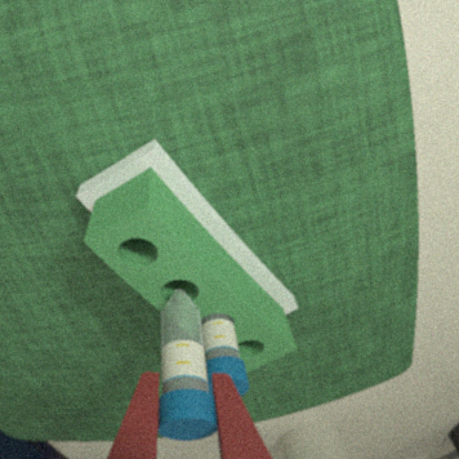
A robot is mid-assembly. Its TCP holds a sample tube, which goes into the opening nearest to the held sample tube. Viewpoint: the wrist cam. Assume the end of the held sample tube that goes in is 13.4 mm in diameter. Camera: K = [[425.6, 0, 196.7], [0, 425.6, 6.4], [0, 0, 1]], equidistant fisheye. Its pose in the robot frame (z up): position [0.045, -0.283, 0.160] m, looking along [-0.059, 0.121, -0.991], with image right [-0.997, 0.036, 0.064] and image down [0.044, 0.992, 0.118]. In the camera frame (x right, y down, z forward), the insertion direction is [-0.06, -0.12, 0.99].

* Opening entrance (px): [179, 292]
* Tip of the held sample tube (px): [179, 291]
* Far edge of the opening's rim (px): [180, 304]
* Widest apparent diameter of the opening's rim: 38 px
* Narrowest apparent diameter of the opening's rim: 25 px
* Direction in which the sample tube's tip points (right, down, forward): [-0.07, -0.12, 0.99]

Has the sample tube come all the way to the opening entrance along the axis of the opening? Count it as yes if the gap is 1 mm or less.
Yes
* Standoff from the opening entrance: 0 mm
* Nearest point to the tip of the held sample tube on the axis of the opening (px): [179, 292]
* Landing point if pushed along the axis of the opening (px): [179, 291]

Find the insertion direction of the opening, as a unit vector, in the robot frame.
[0.00, 0.00, -1.00]

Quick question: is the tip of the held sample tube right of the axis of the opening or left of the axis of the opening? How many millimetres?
0 mm

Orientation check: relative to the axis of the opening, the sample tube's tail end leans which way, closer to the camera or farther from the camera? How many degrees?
0 degrees

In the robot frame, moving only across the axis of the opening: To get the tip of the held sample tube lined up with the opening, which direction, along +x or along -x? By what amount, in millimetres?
0 mm

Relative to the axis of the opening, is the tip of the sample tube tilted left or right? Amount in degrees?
0 degrees

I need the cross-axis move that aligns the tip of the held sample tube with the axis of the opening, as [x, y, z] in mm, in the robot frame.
[-0.1, 0.4, 0.0]
